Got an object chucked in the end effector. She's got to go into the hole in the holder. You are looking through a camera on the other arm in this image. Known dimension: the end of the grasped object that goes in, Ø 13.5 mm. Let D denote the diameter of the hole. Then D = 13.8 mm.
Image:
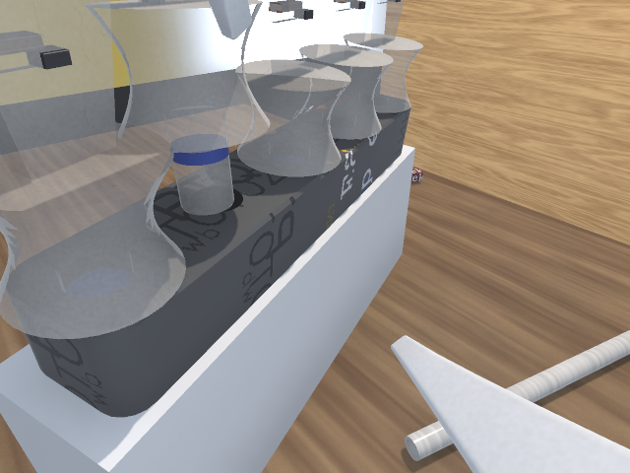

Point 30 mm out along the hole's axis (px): (211, 84)
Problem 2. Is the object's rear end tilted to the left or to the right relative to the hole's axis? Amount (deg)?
4° left
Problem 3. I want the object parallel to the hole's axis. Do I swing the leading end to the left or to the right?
Left
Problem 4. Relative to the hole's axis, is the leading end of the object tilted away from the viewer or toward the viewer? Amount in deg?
4° toward
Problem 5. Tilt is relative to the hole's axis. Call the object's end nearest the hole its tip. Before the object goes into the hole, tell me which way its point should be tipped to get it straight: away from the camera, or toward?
Away
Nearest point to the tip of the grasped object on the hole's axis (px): (216, 196)
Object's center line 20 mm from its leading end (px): (196, 127)
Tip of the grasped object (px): (208, 203)
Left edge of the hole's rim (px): (190, 199)
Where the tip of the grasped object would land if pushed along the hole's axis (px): (208, 205)
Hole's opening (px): (216, 198)
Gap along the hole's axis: 1 mm
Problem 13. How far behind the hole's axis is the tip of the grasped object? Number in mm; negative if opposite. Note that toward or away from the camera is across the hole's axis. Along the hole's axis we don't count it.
-3
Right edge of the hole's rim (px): (243, 197)
